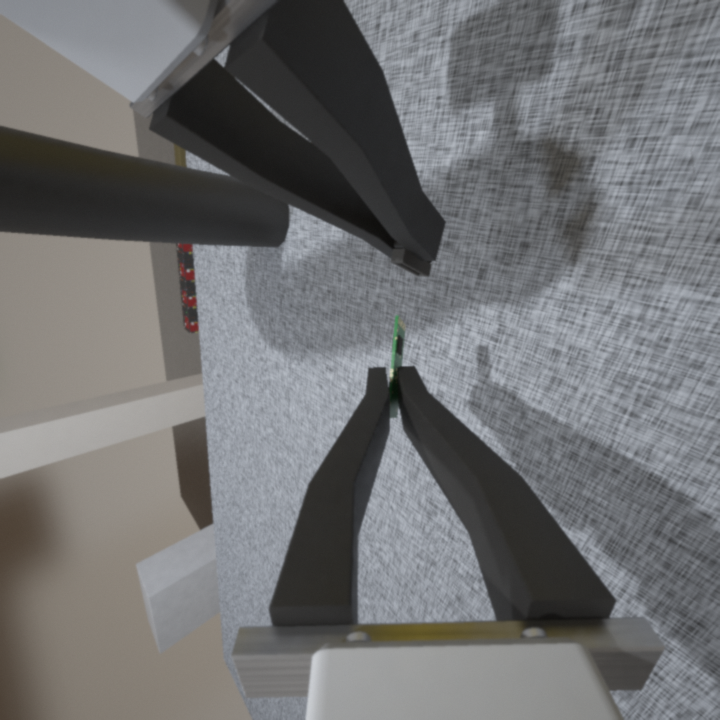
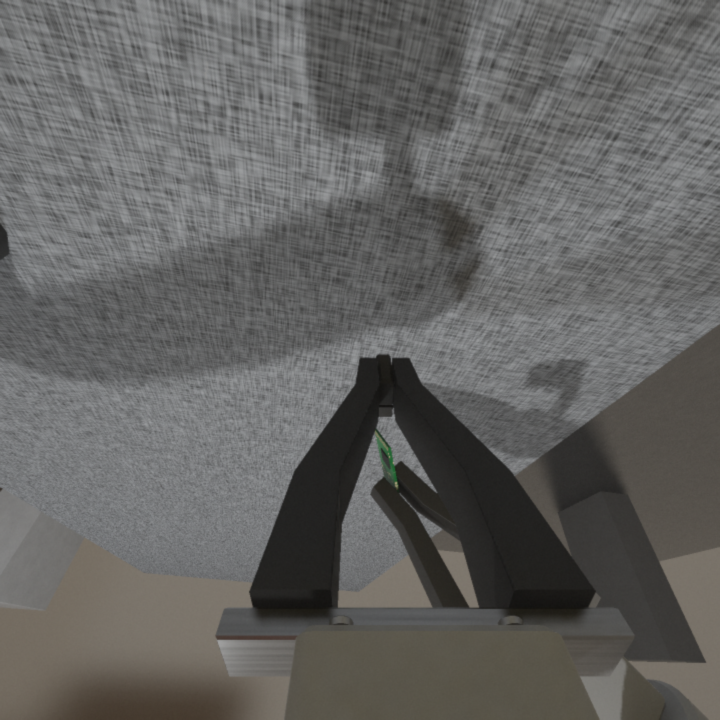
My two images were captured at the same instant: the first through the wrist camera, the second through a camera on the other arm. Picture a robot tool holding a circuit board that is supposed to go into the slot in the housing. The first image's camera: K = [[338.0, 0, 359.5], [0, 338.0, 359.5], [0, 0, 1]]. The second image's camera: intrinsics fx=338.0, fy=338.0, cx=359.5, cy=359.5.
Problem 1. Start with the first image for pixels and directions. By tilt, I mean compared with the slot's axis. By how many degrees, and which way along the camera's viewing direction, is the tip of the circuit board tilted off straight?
10° away from the camera

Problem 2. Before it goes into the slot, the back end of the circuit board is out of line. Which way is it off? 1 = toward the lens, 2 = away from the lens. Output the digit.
1

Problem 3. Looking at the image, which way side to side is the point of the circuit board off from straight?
Left

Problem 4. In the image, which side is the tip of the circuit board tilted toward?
Left
